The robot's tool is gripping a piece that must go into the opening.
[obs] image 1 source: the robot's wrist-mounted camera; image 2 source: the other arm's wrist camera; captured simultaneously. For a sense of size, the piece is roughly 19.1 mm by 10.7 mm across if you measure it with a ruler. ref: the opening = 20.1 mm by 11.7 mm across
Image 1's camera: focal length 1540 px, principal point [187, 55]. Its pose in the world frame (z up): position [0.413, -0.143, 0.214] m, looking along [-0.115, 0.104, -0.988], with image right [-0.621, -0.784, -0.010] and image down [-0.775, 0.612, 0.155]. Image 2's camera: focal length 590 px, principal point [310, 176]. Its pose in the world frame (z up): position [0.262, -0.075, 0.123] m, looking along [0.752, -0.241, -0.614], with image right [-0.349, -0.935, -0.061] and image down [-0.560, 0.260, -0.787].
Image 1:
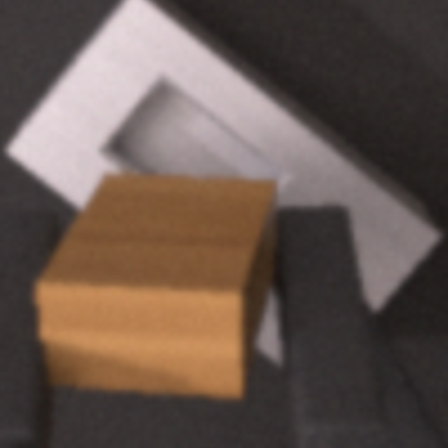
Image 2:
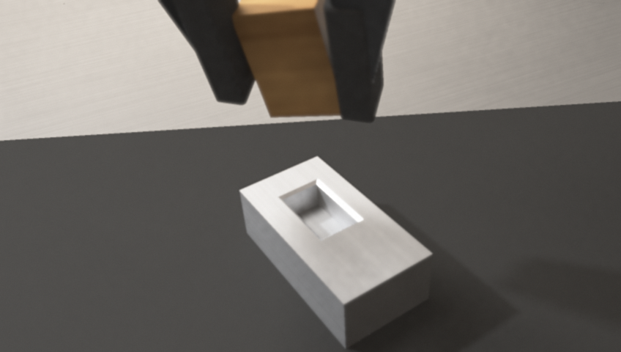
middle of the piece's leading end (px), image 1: [191, 220]
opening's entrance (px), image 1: [194, 164]
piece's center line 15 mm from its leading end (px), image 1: [166, 279]
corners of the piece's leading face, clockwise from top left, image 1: [104, 171], [276, 179], [277, 268], [108, 260]
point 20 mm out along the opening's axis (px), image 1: [193, 202]
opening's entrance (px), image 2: [319, 207]
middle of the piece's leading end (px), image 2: [312, 102]
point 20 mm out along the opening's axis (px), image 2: [315, 148]
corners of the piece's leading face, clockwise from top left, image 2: [283, 90], [355, 87], [345, 116], [270, 117]
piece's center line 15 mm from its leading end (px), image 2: [295, 50]
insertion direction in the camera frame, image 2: [0.06, 0.79, 0.61]
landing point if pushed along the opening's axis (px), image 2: [319, 204]
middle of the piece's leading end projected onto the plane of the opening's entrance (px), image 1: [193, 155]
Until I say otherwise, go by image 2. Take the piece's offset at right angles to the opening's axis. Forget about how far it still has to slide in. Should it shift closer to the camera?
Yes
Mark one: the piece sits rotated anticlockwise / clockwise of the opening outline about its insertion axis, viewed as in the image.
anticlockwise
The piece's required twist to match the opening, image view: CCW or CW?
CW
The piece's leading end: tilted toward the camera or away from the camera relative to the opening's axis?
away
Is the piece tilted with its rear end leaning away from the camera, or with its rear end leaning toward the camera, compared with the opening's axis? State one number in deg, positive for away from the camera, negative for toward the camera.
-5
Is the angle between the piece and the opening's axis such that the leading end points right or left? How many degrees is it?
right, 12 deg
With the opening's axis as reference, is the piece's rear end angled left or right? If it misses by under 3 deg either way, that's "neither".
left
